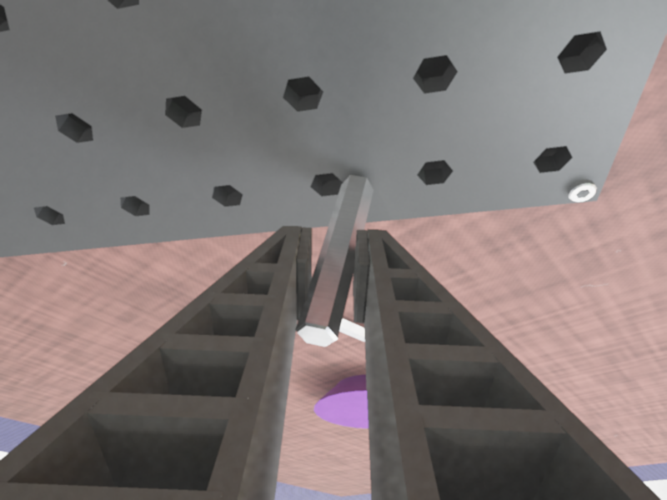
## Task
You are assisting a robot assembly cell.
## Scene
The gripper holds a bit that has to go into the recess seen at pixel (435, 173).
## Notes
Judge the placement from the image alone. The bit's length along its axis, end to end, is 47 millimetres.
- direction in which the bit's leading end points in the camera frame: [0.22, -0.73, 0.65]
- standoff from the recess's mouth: 0.001 m
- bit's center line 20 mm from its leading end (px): (342, 239)
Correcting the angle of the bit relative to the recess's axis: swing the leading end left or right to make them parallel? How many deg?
10 degrees left
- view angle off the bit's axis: 41 degrees
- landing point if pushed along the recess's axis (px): (357, 183)
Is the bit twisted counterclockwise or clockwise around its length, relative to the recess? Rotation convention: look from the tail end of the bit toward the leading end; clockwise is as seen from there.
clockwise
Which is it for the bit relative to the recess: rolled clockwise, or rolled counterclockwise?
clockwise
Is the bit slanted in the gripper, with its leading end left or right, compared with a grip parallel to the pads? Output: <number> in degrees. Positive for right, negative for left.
+11
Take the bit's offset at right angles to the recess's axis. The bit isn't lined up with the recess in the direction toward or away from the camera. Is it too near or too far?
Too far
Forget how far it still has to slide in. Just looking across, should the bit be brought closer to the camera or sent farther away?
closer
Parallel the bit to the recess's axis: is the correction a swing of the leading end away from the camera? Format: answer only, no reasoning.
no
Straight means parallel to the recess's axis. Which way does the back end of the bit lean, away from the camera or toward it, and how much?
Toward the camera, 5 degrees.
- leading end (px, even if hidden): (357, 186)
